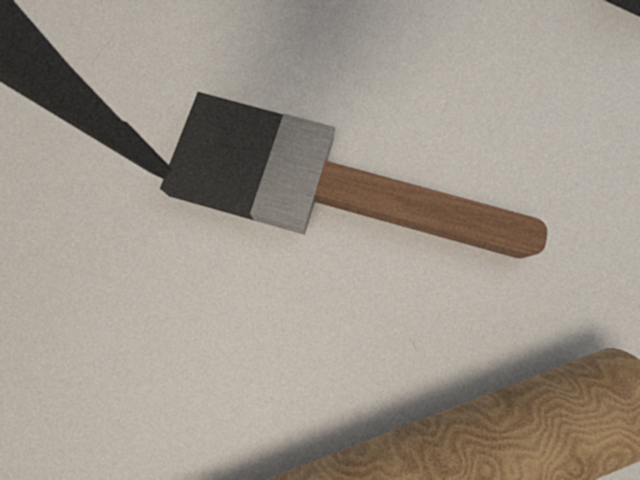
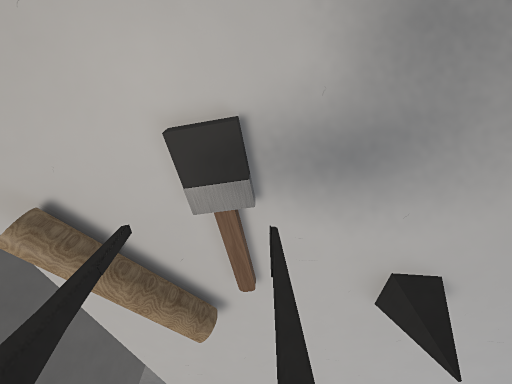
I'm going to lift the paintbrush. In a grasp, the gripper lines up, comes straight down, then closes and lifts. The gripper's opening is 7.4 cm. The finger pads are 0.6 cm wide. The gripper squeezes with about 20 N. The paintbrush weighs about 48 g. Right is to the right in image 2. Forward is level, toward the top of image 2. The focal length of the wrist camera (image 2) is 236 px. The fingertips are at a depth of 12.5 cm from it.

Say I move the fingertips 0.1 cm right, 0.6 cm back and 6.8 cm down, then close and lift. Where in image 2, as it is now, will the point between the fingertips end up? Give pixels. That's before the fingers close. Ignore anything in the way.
(220, 178)

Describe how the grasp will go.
It's held firmly, and lifts cleanly.

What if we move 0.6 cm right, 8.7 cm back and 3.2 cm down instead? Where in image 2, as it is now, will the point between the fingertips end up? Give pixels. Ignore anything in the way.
(228, 283)

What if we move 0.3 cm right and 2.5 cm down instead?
(213, 202)

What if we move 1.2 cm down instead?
(204, 215)

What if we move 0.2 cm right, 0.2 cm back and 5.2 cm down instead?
(218, 183)

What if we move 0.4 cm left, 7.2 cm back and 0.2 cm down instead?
(207, 306)

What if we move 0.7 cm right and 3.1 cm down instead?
(220, 197)

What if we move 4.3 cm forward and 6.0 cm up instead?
(114, 257)

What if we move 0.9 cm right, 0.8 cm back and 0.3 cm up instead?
(217, 244)
